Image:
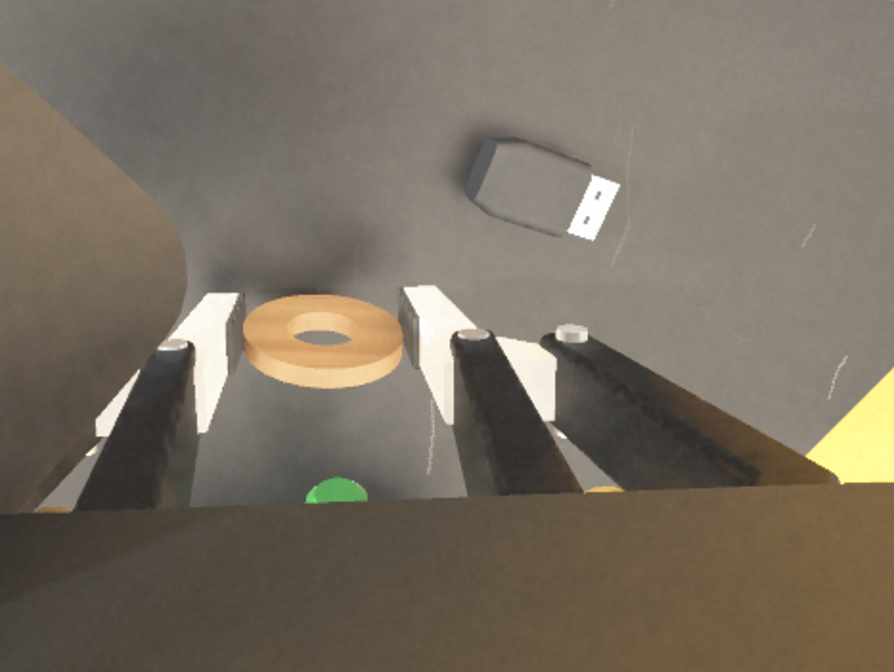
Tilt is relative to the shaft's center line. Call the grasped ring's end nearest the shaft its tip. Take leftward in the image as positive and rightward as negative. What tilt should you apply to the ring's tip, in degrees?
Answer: -8.0°
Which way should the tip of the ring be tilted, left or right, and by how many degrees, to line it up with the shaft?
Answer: Right, 8.0 degrees
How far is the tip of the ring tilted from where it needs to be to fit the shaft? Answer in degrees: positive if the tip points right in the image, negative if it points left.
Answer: -8.0°
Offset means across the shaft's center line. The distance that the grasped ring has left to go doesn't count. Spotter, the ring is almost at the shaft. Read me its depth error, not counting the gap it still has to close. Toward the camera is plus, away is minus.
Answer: -8.3 mm
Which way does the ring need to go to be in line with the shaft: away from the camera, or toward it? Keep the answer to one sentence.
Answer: It needs to go toward the camera.
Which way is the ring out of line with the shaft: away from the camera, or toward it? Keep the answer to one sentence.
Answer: It is out of line away from the camera.
